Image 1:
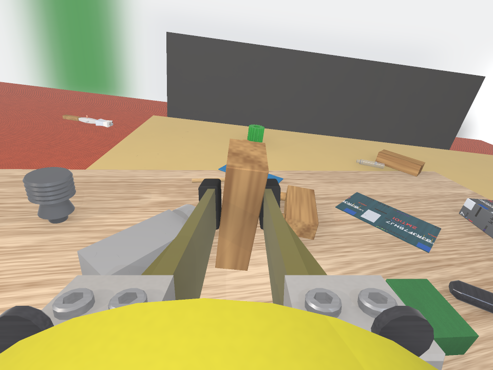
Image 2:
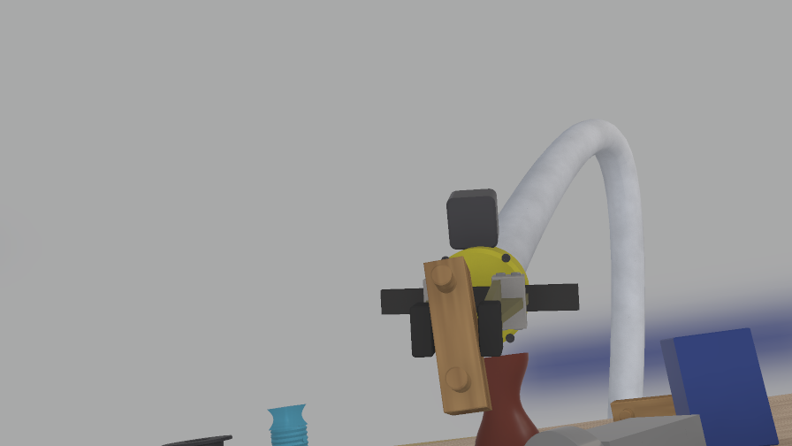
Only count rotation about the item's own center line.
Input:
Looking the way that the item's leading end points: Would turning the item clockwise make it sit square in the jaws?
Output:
no
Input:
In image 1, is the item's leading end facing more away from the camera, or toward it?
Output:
away
